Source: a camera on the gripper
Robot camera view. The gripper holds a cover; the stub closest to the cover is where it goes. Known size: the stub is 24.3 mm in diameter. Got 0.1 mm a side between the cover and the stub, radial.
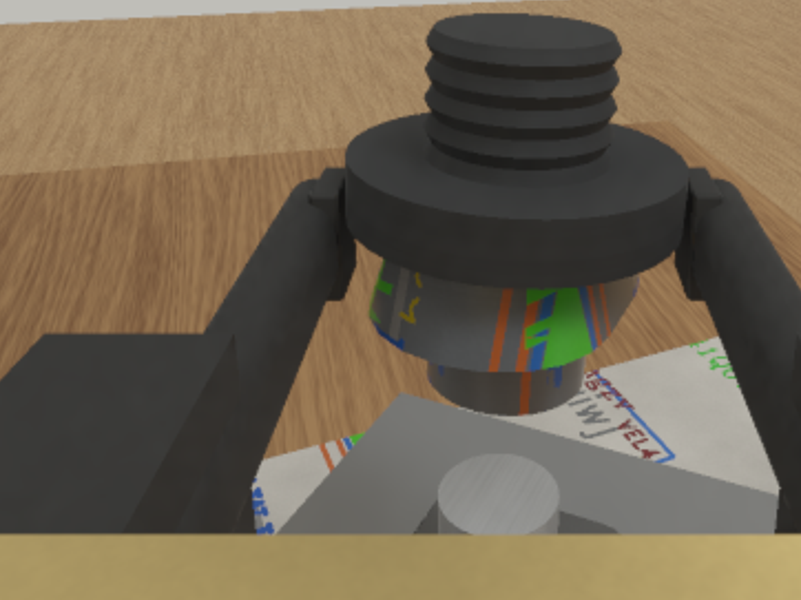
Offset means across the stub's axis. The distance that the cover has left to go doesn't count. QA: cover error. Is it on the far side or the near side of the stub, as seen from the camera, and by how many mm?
Near side, 3.0 mm

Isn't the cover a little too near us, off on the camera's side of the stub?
Yes

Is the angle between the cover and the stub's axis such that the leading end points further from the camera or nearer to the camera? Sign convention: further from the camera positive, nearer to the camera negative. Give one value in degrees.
-3

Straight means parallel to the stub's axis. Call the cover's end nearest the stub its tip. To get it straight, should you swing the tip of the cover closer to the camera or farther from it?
farther

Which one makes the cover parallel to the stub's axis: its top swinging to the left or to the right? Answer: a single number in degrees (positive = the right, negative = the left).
-2

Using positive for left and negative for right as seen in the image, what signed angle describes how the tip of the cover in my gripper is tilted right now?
2°
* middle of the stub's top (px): [498, 493]
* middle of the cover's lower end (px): [505, 371]
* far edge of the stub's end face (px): [499, 453]
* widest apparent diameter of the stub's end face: 121 px
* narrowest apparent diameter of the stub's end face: 85 px
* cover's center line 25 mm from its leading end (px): [512, 247]
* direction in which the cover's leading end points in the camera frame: [-0.05, 0.94, 0.32]
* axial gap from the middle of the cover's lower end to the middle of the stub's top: 30.9 mm
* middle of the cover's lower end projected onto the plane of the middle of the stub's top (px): [503, 504]
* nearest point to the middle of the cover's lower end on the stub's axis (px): [500, 362]
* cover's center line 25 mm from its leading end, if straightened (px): [506, 251]
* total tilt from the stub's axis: 4 degrees
